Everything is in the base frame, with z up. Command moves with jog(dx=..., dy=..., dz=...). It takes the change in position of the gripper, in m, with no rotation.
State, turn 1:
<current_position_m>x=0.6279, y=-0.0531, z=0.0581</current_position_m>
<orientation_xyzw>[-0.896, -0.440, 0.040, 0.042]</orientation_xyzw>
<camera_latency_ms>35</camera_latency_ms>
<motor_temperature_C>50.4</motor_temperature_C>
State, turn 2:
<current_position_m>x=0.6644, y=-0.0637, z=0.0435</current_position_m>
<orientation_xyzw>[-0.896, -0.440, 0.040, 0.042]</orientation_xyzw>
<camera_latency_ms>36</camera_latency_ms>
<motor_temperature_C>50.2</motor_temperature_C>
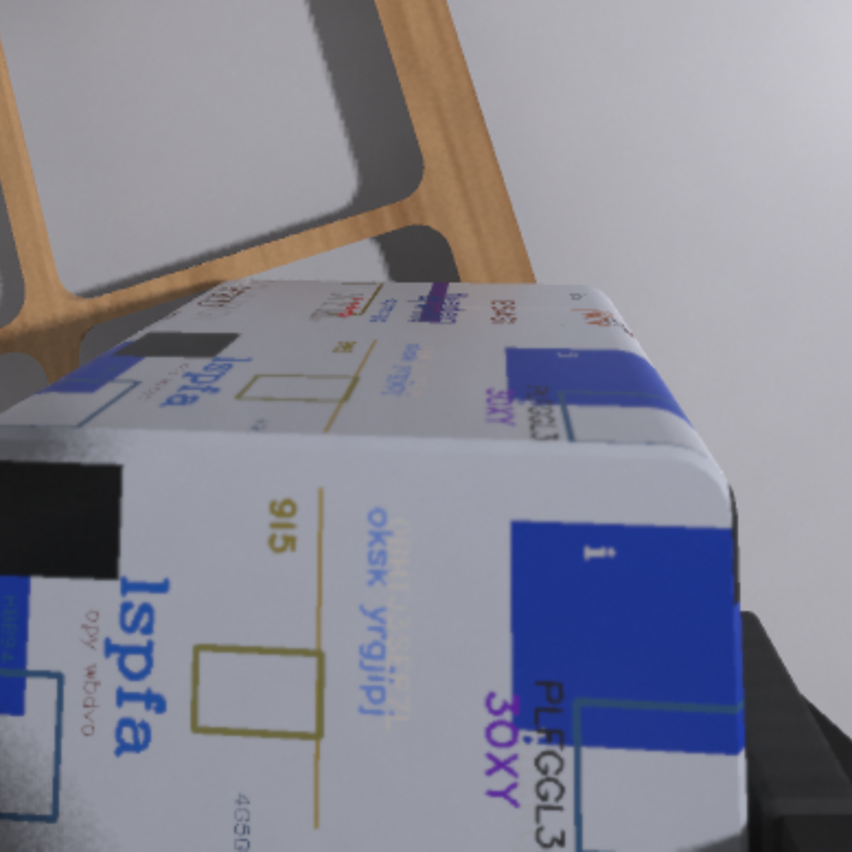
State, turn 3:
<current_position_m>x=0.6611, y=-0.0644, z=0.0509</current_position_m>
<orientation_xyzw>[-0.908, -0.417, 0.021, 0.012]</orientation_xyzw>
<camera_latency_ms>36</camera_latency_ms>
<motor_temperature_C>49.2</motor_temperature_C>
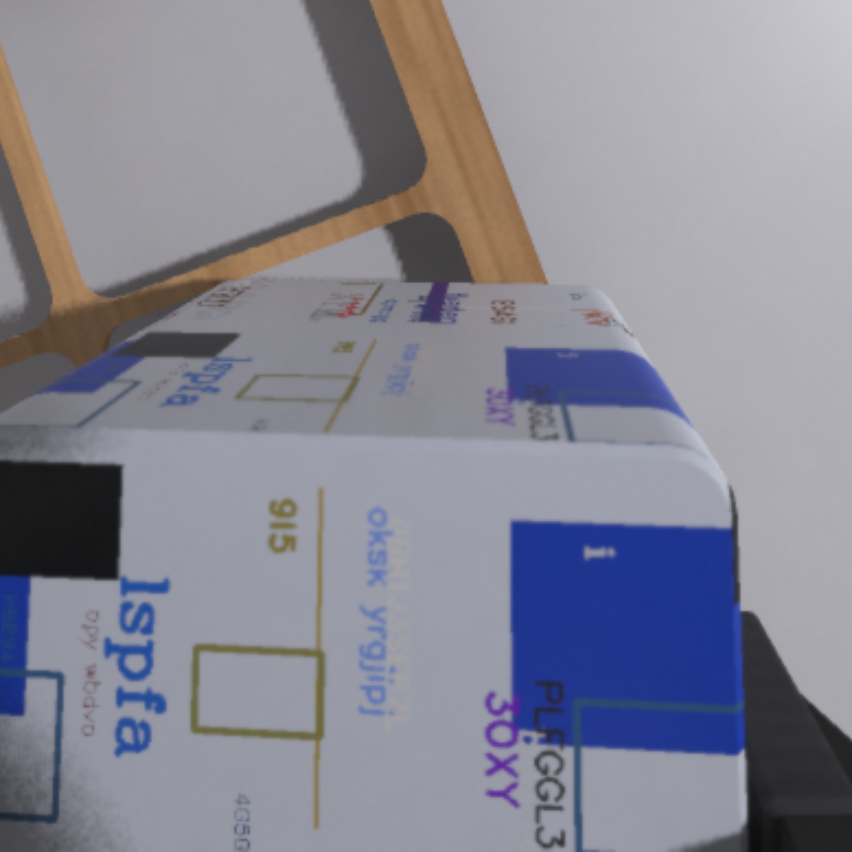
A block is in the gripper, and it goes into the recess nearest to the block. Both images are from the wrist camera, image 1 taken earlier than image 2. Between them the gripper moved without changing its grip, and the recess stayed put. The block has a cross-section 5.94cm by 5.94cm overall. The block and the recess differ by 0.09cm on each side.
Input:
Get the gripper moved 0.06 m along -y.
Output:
jog(dx=0.0000, dy=-0.0600, dz=0.0000)
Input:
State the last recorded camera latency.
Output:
36 ms
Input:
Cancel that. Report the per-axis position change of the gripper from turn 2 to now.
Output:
x=-0.0033, y=-0.0007, z=0.0074
